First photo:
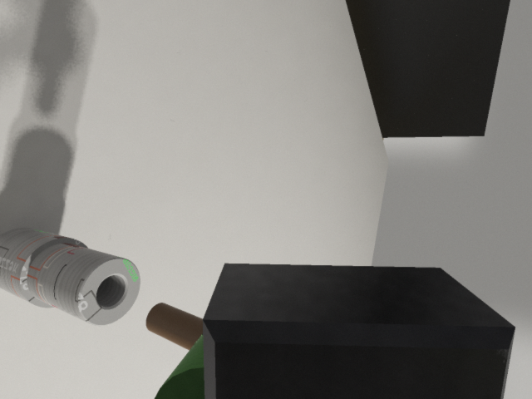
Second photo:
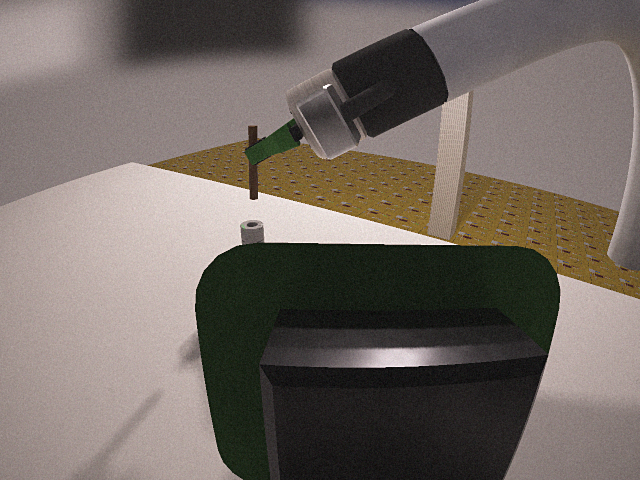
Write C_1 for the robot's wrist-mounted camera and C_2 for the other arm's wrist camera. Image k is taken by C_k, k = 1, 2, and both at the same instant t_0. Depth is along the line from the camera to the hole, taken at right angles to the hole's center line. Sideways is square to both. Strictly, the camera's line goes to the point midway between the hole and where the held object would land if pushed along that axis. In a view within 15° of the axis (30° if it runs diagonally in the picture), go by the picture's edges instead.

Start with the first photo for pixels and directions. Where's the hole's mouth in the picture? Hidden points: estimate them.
[112, 291]
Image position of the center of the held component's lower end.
[157, 317]
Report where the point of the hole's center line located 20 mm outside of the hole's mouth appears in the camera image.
[155, 306]
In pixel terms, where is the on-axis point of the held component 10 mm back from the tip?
[183, 328]
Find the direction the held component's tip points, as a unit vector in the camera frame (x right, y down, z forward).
[-0.85, -0.11, 0.52]
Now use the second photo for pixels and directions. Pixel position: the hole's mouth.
[251, 224]
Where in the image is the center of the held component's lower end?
[253, 198]
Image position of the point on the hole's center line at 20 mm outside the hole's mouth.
[250, 203]
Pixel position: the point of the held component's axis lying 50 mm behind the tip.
[252, 142]
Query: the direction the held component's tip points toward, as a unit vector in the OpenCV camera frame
[-0.04, 0.91, 0.41]
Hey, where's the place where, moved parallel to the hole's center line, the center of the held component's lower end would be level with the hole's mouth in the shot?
[255, 224]
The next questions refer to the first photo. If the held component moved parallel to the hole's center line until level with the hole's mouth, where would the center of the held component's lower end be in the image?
[102, 295]
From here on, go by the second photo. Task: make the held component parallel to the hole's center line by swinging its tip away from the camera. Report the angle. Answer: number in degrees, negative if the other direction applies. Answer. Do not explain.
1
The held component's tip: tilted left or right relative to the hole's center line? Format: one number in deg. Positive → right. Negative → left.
-2
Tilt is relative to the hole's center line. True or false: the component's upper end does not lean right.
false
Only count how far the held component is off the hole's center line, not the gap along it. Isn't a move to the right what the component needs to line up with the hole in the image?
No
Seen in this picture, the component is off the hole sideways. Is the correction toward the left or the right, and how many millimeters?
Toward the left, 3.5 mm
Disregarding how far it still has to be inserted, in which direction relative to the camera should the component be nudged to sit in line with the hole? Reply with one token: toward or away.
away
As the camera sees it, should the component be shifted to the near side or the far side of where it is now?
the far side
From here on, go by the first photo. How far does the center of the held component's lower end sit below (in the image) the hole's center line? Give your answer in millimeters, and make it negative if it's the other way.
2.2
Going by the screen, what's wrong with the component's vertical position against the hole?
It's low
